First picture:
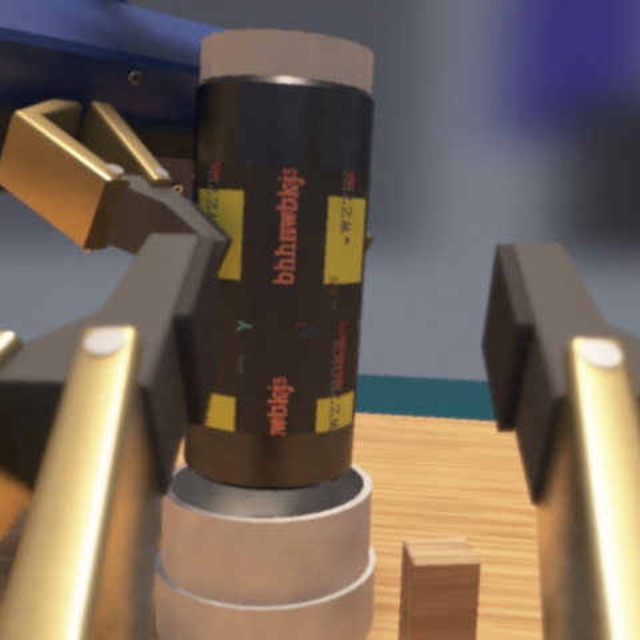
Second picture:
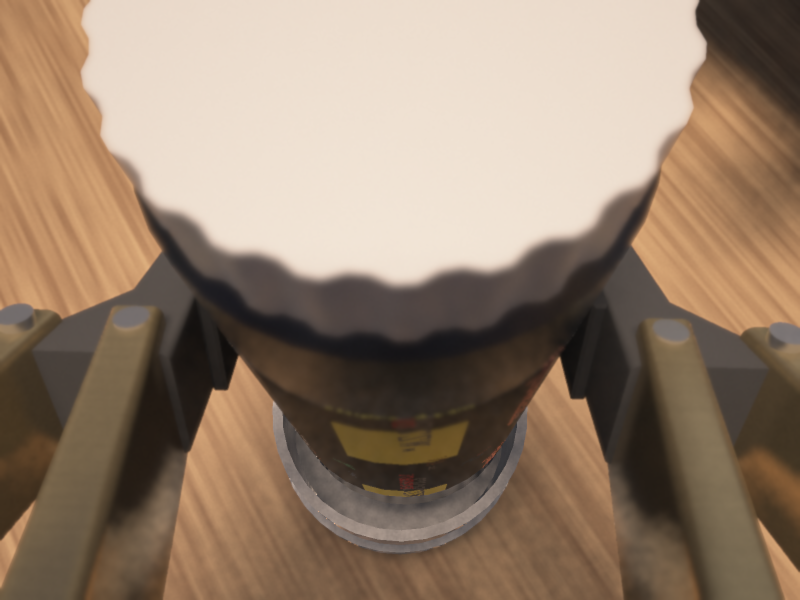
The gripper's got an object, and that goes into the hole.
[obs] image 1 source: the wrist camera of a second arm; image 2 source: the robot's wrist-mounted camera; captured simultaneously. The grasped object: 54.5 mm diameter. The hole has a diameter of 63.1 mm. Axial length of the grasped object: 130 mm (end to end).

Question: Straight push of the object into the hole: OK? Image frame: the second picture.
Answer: Yes. It's lined up and straight, so push it straight in.
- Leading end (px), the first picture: [268, 463]
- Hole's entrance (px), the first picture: [268, 480]
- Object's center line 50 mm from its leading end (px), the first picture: [275, 311]
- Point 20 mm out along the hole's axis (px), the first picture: [269, 421]
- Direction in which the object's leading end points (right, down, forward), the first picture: [-0.06, 0.99, 0.14]
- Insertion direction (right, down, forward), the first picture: [-0.03, 0.99, 0.15]
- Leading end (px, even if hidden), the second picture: [405, 396]
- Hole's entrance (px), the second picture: [400, 406]
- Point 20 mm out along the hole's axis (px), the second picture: [400, 387]
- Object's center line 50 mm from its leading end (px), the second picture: [403, 330]
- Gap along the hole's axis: 6.4 mm
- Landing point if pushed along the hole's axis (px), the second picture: [405, 402]
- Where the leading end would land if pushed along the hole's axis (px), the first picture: [268, 482]
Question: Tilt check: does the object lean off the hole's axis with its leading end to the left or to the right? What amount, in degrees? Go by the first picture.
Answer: Left, 2°
